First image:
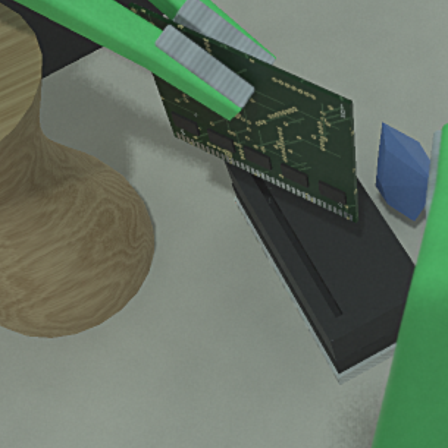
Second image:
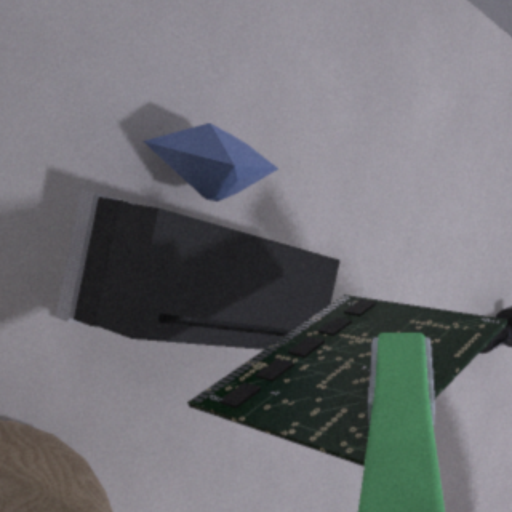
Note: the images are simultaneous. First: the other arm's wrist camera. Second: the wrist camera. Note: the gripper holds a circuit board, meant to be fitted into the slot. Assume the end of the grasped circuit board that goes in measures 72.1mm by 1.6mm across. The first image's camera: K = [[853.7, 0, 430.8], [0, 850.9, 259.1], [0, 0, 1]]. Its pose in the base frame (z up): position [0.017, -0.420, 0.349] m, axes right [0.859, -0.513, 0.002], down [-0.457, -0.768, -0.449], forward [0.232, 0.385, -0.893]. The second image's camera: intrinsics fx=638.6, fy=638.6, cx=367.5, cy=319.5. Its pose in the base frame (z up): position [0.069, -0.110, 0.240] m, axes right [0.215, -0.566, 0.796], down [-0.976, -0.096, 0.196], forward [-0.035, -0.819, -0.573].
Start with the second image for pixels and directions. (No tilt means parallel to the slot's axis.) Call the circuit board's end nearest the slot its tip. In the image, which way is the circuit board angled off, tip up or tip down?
Tip down

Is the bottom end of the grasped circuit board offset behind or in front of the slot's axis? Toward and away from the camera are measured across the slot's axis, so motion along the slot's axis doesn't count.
in front

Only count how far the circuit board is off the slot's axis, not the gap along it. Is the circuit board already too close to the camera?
Yes

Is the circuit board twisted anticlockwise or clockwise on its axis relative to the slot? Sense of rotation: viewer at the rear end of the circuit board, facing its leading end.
anticlockwise

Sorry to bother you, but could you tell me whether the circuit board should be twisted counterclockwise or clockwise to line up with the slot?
Clockwise
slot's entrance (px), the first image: (291, 235)
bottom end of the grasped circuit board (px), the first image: (264, 177)
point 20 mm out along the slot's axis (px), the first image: (283, 207)
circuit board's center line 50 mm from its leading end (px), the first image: (243, 80)
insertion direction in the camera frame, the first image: [0.00, 0.45, 0.89]
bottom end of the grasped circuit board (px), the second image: (275, 343)
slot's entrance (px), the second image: (246, 328)
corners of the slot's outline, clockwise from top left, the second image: (160, 313), (313, 332), (311, 339), (158, 322)
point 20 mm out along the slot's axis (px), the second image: (287, 340)
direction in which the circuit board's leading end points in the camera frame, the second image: [-0.80, -0.14, 0.58]
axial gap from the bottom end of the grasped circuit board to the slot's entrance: 25.1 mm
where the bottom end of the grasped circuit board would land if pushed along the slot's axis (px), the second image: (222, 327)
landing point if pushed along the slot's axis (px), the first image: (276, 214)

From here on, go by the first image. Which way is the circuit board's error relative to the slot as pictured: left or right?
Left

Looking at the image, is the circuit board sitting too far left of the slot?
Yes
